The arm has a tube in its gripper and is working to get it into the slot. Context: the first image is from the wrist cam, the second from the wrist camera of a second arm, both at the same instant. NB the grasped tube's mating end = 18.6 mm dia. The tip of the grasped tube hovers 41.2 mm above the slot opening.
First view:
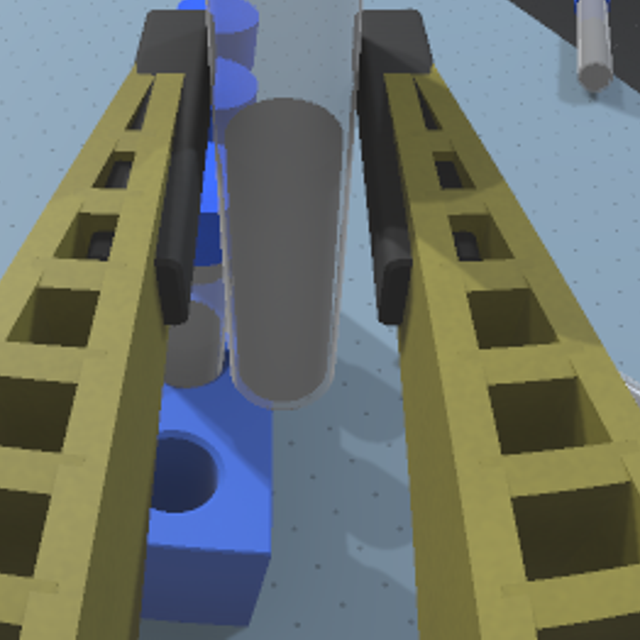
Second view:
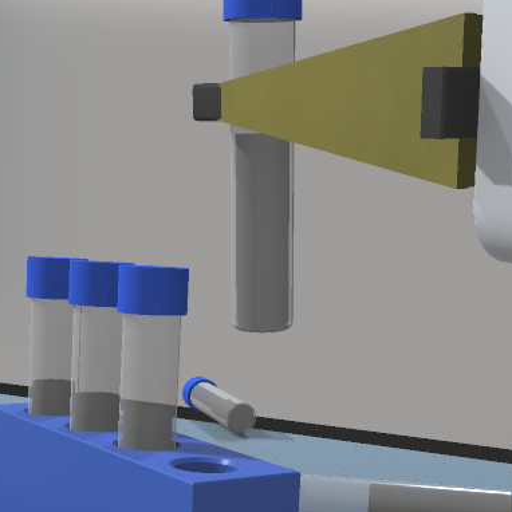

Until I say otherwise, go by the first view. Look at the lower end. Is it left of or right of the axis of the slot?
Right
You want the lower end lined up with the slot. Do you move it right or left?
Left
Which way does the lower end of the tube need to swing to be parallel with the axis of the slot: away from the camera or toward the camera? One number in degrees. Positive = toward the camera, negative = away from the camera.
+5
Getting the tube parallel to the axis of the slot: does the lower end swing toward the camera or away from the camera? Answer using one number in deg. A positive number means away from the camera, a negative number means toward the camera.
-5
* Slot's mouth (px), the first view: x=173, y=471
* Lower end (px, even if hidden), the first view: x=282, y=370
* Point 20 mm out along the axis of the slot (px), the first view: x=176, y=423
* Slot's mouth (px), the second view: x=205, y=464
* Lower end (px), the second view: x=262, y=326
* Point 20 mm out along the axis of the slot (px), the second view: x=209, y=398
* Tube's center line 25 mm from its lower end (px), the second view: x=262, y=244
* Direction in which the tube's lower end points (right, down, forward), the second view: [0.01, 0.97, 0.25]
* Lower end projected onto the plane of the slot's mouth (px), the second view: x=255, y=460
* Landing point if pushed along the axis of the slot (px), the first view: x=258, y=479
